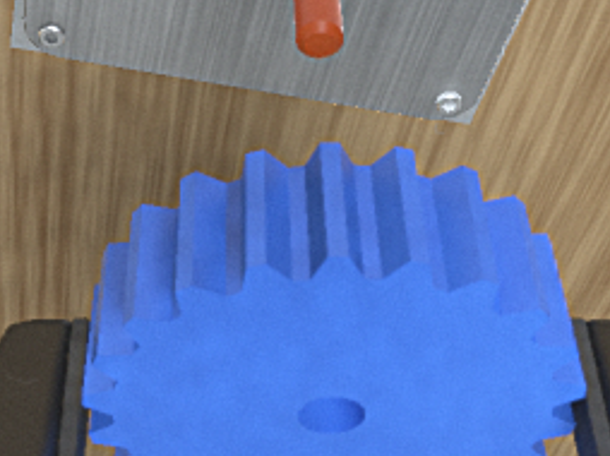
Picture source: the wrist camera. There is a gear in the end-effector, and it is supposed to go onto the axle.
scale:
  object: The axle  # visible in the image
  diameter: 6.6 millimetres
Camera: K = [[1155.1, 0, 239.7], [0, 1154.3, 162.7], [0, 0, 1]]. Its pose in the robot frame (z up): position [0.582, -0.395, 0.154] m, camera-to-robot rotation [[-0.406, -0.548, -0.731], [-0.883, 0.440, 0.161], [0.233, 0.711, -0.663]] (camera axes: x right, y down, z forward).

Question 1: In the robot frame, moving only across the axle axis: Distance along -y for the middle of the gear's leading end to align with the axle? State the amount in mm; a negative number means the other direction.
2.0

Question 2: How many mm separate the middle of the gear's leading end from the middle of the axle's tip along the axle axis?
44.1 mm

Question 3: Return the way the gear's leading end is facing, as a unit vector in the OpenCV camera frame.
[0.00, -0.72, 0.70]

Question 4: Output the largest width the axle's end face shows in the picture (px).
31 px

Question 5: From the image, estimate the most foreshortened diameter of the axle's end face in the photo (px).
24 px

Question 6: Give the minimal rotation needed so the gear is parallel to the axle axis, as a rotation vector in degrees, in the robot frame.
[1, 1, 0]

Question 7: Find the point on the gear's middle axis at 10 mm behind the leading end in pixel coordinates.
(329, 383)

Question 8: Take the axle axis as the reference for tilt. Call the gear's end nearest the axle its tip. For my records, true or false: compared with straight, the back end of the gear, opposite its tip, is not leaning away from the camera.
False

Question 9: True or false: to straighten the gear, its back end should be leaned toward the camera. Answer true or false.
true

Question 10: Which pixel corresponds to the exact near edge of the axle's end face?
(319, 32)

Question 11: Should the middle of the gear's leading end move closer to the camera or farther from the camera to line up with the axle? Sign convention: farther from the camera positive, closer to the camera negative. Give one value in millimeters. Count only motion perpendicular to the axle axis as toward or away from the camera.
-0.9

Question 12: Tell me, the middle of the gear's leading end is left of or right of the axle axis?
Left

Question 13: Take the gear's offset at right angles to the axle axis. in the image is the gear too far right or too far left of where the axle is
too far left

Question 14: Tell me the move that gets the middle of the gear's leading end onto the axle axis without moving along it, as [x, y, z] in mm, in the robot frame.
[0.3, -2.0, 0.3]

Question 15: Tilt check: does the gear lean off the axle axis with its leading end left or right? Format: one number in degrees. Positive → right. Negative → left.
0.2

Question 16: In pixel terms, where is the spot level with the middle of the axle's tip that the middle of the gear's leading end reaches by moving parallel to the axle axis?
(307, 51)

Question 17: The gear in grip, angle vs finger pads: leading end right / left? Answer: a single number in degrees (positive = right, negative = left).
0.0

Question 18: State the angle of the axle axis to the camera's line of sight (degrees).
38.3°

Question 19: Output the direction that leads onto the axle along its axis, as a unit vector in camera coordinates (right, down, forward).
[0.00, -0.69, 0.72]

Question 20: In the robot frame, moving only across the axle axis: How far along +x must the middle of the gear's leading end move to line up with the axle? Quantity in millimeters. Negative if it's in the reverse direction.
0.3

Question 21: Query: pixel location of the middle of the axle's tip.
(320, 45)

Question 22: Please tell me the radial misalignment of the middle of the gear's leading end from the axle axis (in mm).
2.0 mm

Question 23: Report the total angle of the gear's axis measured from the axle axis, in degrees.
1.7°
